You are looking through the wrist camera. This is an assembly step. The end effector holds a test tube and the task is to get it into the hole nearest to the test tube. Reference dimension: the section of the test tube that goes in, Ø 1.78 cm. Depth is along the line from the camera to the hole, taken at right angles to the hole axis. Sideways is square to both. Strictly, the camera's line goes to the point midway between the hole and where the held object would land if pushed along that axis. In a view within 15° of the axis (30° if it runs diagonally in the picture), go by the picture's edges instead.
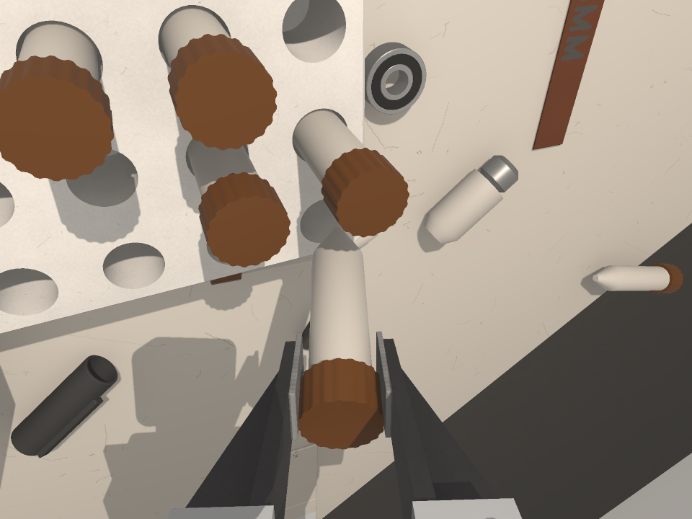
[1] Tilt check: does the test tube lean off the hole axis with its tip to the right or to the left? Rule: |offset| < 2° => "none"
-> Right
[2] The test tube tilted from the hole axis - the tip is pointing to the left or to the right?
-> Right
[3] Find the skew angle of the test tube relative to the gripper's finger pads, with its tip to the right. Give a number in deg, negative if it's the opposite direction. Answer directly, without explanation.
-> 0.0
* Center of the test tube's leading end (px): [337, 231]
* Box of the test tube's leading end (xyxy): [331, 226, 343, 236]
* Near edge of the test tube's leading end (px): [334, 227]
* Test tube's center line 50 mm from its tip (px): [339, 332]
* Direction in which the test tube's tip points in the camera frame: [-0.03, -0.64, 0.76]
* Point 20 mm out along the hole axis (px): [343, 251]
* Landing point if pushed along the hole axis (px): [328, 218]
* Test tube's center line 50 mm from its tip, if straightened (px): [394, 322]
